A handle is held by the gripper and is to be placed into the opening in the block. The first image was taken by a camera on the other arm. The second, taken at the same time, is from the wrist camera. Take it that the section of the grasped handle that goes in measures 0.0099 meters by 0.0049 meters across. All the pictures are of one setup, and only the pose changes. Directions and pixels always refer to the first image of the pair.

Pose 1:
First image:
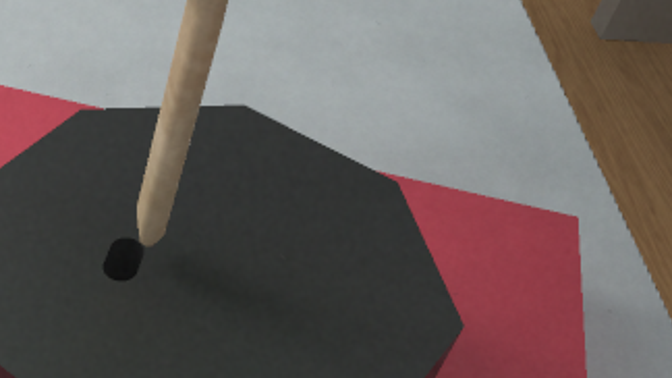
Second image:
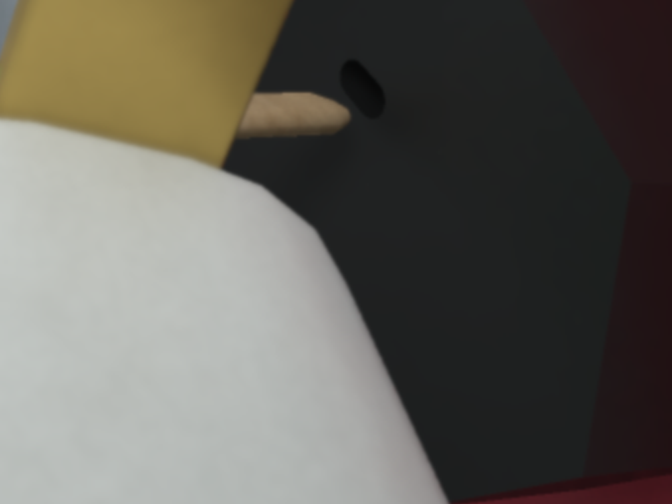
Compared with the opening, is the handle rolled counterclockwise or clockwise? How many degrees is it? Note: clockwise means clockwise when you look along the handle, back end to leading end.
Counterclockwise, 21°

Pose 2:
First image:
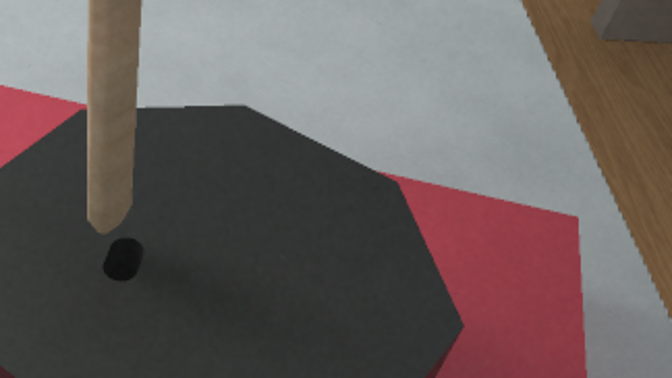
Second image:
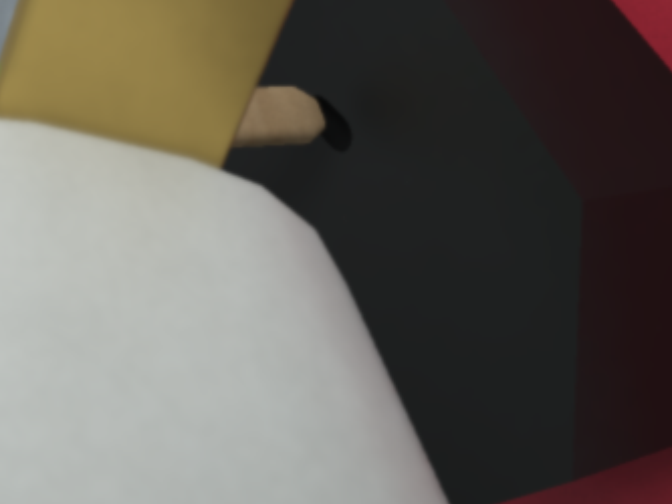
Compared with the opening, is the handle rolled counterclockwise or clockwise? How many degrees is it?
Clockwise, 30°
